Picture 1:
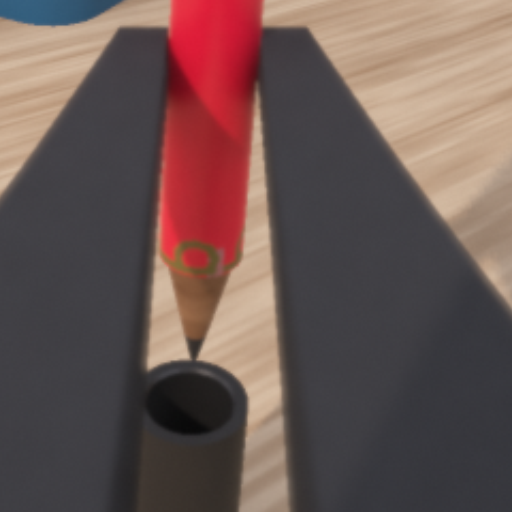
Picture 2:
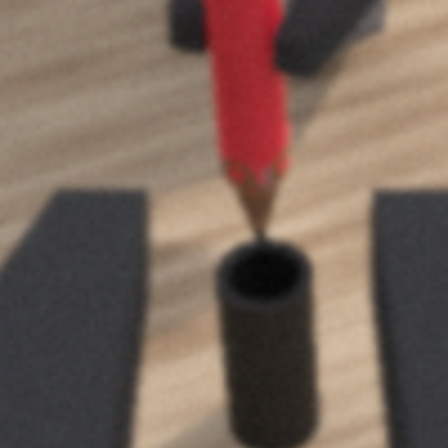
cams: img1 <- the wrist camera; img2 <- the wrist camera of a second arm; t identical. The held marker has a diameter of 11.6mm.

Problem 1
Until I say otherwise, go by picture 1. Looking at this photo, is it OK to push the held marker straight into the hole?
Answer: Yes. It's lined up and straight, so push it straight in.
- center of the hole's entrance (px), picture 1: (189, 400)
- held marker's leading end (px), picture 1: (193, 356)
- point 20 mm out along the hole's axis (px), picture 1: (197, 286)
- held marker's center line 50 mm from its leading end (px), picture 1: (215, 36)
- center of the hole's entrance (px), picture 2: (263, 273)
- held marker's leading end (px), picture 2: (260, 241)
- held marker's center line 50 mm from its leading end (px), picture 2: (243, 13)
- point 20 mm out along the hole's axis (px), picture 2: (257, 190)
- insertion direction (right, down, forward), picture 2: [0.05, 0.74, 0.67]
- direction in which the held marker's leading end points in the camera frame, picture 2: [0.05, 0.73, 0.68]
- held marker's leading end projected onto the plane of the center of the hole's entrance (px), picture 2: (262, 273)
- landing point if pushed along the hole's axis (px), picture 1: (191, 400)
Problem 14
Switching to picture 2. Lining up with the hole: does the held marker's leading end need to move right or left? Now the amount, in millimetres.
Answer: right, 0.1 mm
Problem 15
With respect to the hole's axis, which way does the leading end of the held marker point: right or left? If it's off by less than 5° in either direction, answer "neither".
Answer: neither
